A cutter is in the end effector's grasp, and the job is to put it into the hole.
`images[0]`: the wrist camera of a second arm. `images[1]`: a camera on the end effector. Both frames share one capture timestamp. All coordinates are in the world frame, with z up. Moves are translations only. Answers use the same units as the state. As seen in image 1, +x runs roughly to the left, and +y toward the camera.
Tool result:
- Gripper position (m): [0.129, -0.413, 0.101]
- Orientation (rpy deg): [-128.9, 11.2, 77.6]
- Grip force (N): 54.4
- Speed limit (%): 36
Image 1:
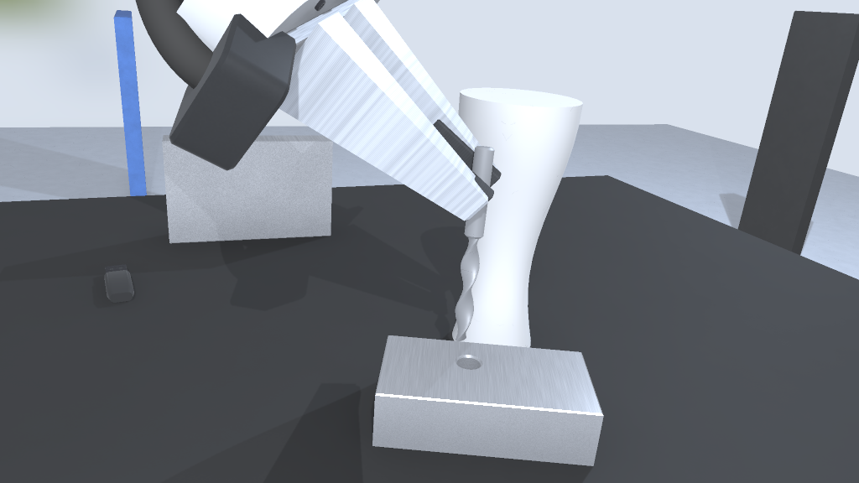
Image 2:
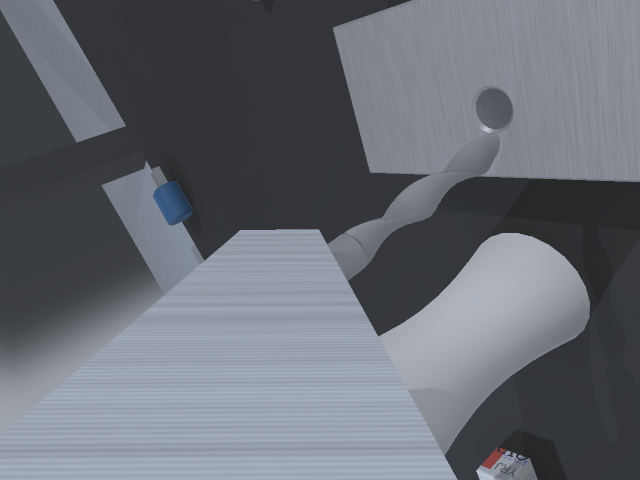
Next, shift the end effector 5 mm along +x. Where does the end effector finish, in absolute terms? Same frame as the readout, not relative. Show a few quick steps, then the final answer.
Now at [0.129, -0.413, 0.101]
Move by [0.005, 0.000, 0.000]
x: 0.129 + 0.005 = 0.134
y: -0.413 + 0.000 = -0.413
z: 0.101 + 0.000 = 0.101
So: [0.134, -0.413, 0.101]
